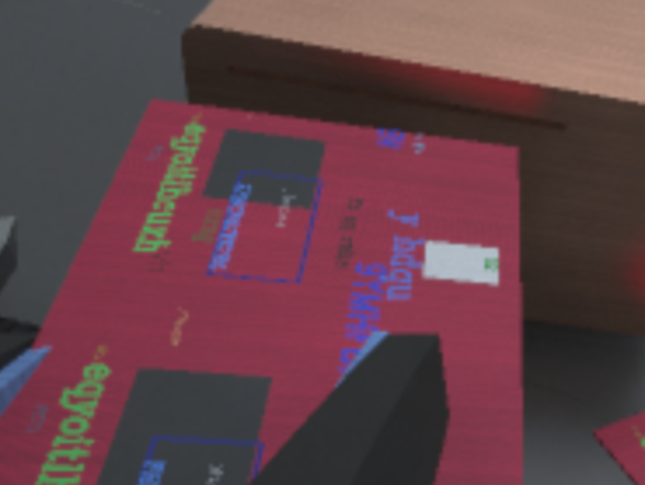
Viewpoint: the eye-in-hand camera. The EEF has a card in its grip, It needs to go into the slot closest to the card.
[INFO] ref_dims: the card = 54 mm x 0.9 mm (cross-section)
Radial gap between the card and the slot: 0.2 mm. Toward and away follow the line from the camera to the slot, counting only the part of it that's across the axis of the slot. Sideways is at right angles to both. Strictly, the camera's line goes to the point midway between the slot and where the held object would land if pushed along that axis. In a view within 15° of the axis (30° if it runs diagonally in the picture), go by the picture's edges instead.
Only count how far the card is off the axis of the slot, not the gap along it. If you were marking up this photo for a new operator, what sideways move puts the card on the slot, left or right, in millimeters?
Right, 5.7 mm

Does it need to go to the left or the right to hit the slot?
right

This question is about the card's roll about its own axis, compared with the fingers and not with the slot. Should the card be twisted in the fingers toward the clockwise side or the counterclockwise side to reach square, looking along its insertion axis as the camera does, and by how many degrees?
the counterclockwise side, 14 degrees

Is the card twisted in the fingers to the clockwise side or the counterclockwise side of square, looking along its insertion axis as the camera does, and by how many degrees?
the clockwise side, 14 degrees

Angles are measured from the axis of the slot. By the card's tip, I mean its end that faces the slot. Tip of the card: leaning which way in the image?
Left

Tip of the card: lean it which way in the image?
Right

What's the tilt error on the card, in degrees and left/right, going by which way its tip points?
8° left

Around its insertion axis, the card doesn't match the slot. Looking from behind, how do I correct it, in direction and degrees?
Counter-clockwise by 3°

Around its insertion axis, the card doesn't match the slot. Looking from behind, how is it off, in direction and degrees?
Clockwise by 3°
